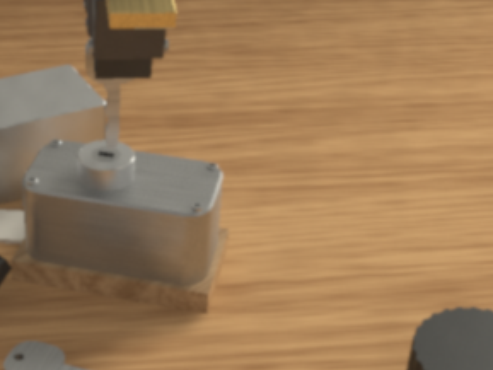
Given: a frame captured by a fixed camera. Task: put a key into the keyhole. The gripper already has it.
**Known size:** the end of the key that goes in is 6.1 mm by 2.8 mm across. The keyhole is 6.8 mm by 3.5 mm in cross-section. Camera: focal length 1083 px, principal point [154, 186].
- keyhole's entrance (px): [106, 154]
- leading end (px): [110, 148]
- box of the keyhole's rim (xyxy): [96, 151, 115, 157]
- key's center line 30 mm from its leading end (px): [112, 87]
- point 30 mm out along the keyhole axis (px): [106, 89]
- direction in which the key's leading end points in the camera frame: [-0.05, 0.77, 0.64]
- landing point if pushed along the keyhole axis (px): [110, 152]

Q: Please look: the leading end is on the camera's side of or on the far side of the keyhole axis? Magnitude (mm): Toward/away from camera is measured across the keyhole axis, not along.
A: far side, 2 mm

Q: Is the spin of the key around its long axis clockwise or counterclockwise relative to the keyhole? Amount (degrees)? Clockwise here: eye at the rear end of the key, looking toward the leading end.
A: Hard to tell from this view: probably between 14.0 degrees clockwise and 36.0 degrees counterclockwise. A closer look or another angle would help.

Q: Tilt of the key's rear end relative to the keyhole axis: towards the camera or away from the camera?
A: towards

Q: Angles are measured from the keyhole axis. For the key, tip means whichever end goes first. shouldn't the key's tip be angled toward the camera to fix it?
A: yes

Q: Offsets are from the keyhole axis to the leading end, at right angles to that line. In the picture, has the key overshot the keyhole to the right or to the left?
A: It has overshot to the right.

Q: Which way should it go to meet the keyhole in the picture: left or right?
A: Left

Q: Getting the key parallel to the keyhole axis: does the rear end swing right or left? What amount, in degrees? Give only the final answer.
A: left, 1.1 degrees
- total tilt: 6.1 degrees
